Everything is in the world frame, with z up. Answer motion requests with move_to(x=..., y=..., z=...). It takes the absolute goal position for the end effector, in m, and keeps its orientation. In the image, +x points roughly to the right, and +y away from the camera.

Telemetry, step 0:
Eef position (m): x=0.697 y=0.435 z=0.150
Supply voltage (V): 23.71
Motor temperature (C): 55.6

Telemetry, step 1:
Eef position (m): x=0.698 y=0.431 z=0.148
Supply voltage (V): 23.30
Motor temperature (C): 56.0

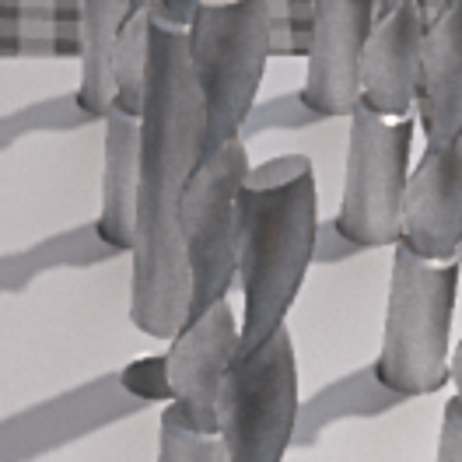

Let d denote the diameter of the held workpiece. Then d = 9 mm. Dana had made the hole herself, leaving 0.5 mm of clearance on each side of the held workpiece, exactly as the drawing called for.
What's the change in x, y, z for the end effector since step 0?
x=0.001 y=-0.004 z=-0.002
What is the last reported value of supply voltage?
23.30 V
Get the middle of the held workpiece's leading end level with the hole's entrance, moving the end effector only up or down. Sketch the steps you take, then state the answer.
Now at x=0.698 y=0.431 z=0.148
Move by x=0.000 y=0.000 z=-0.009
x: 0.698 + 0.000 = 0.698
y: 0.431 + 0.000 = 0.431
z: 0.148 - 0.009 = 0.139
Answer: move_to(x=0.698, y=0.431, z=0.139)
